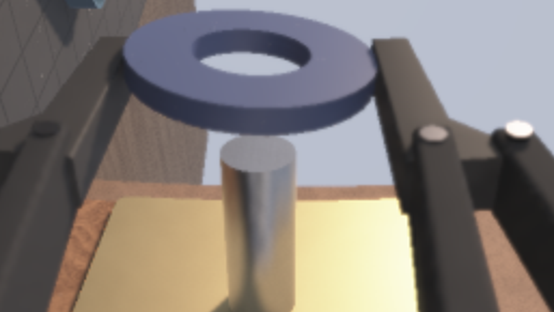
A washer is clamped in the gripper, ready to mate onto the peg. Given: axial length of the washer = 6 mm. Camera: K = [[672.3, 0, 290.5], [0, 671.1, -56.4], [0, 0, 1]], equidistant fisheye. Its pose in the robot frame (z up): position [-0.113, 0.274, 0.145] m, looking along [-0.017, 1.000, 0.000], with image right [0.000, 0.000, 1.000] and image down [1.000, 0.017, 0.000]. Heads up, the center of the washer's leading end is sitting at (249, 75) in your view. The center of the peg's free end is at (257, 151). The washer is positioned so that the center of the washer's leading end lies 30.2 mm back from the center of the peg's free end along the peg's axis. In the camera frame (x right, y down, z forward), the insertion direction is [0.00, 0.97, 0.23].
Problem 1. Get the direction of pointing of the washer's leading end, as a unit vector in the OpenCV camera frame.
[-0.08, 0.97, 0.22]
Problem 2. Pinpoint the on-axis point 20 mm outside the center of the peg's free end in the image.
(256, 84)
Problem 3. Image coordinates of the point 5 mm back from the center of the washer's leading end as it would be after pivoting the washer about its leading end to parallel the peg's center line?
(249, 54)
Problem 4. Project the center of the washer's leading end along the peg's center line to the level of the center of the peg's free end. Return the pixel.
(252, 188)
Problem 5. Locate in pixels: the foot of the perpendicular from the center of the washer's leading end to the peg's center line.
(255, 46)
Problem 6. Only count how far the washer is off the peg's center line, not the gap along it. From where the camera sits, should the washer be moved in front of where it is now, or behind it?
behind
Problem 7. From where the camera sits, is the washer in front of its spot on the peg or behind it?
in front
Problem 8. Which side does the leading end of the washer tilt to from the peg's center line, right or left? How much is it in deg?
Left, 4.6°
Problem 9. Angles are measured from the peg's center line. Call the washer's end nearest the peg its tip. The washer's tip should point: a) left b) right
b
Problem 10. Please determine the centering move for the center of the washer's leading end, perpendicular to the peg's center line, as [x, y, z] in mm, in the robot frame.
[-4.2, 16.9, 0.5]
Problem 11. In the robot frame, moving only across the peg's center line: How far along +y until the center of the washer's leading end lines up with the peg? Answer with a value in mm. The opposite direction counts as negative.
16.9
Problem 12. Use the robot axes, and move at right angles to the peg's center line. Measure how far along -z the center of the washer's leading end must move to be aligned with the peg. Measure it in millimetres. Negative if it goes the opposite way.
-0.5
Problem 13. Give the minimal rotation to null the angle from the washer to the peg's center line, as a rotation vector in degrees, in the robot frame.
[1, -4, 0]
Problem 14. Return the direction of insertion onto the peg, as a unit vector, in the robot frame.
[0.97, 0.24, 0.00]
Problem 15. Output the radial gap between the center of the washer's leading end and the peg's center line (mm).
17.4 mm
